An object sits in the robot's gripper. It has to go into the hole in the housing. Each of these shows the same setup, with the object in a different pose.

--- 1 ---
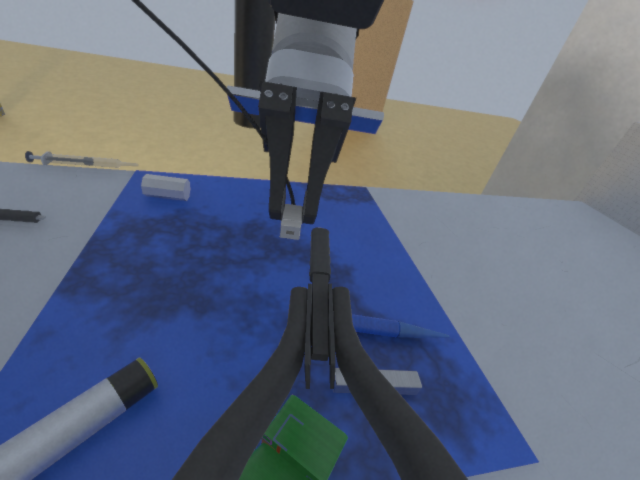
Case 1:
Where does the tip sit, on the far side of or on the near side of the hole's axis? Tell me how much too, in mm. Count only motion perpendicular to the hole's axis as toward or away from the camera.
8.4 mm to the near side

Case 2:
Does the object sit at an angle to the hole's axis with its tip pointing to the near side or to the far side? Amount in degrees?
0.0°

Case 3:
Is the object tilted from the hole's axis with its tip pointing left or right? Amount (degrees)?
0.0°

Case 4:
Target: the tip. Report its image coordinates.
x=320, y=228

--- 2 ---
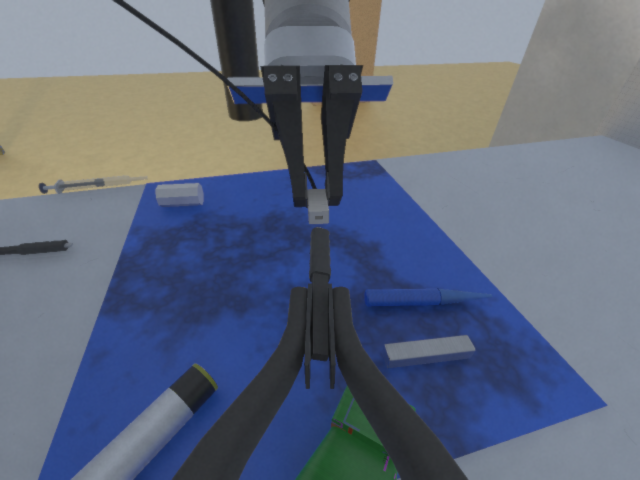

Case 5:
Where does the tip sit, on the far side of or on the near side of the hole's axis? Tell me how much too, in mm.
1.2 mm to the far side

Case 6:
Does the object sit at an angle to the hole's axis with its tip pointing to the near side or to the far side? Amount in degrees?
3.2° to the far side

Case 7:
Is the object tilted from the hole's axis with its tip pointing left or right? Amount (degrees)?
3.8° right

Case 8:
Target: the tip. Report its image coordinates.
x=319, y=228
